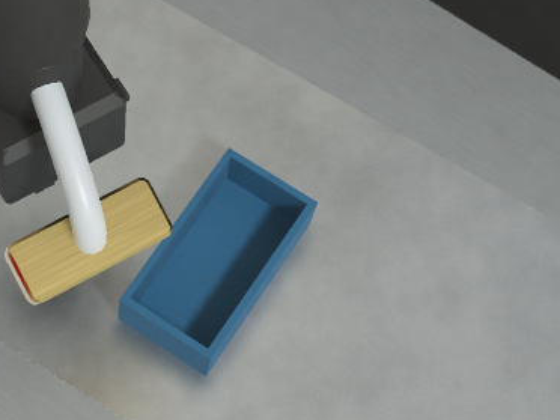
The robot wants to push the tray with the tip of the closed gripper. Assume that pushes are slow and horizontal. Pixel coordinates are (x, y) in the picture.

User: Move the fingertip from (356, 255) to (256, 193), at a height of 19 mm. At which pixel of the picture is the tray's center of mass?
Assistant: (217, 263)

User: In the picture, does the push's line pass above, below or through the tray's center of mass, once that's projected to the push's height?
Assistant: Above it

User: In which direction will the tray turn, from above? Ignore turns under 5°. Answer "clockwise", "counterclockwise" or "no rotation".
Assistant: counterclockwise
